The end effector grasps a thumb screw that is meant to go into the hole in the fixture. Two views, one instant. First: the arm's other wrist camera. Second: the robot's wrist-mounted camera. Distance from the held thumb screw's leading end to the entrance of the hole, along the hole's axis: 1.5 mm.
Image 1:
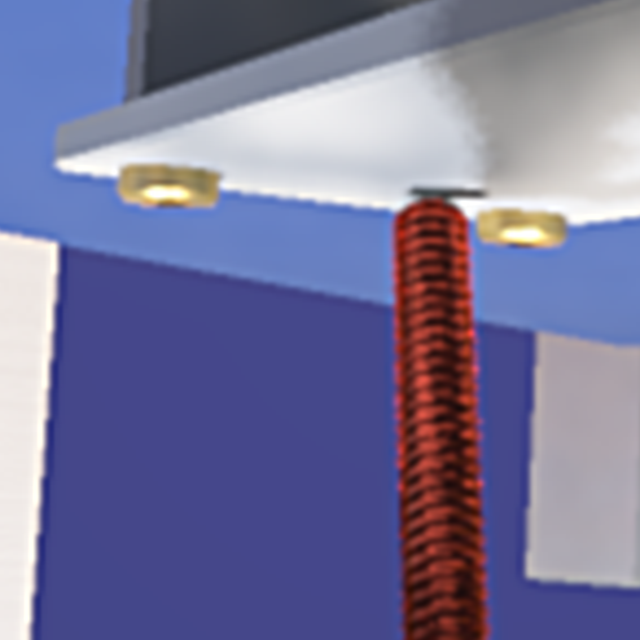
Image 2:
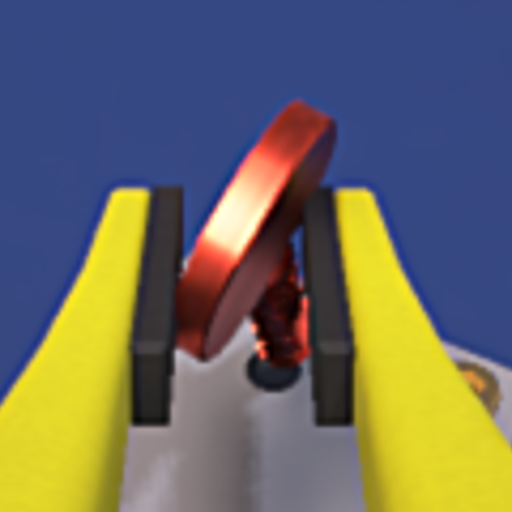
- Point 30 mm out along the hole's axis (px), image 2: [277, 113]
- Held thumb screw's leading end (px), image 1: [430, 219]

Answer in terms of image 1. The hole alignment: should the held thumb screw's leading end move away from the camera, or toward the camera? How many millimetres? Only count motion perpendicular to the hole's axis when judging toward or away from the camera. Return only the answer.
Toward, 2 mm
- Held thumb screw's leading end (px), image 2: [285, 343]

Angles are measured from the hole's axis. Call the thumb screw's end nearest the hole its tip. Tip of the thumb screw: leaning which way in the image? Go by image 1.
Left

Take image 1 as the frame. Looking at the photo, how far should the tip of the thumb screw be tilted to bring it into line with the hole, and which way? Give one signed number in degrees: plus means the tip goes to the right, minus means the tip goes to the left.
4.3°
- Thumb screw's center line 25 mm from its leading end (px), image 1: [443, 576]
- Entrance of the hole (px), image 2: [273, 369]
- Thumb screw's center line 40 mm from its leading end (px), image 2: [254, 228]

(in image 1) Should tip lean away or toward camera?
toward

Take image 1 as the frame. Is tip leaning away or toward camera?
away
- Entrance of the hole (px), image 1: [449, 192]
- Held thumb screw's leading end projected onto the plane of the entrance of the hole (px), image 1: [431, 195]
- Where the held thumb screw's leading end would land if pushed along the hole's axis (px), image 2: [285, 354]
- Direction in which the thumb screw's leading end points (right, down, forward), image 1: [-0.04, -0.79, 0.62]
